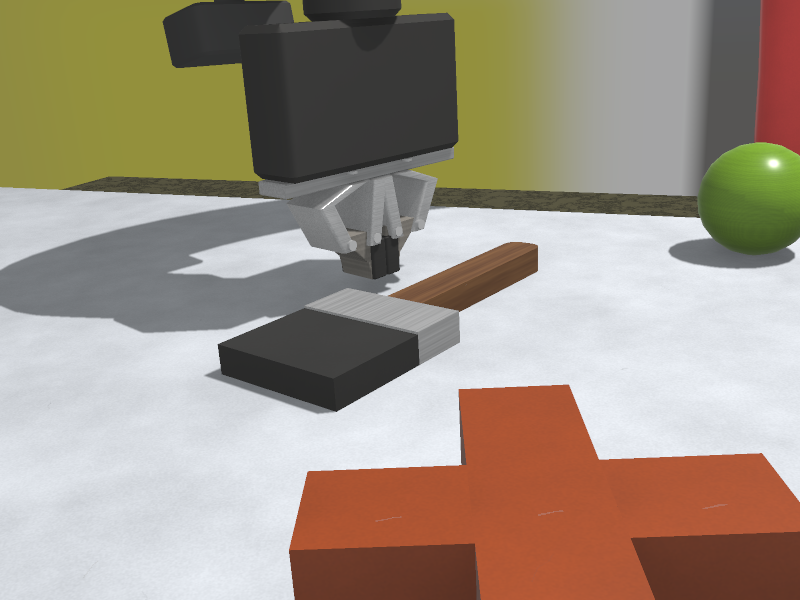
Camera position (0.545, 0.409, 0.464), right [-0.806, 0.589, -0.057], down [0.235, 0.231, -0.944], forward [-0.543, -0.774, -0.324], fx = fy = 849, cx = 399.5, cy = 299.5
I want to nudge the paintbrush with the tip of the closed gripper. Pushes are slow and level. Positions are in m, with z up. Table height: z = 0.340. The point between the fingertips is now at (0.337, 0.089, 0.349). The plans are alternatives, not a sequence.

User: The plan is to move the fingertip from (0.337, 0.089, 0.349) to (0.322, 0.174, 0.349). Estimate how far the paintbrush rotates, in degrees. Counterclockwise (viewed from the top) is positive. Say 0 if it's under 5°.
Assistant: -42

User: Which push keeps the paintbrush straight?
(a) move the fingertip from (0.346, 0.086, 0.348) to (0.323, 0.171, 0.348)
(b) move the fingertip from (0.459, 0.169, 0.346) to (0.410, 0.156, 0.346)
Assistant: (b)

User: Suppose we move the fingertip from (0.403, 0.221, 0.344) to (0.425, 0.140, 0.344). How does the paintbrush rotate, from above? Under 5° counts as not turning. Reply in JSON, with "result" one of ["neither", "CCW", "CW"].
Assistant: {"result": "CW"}
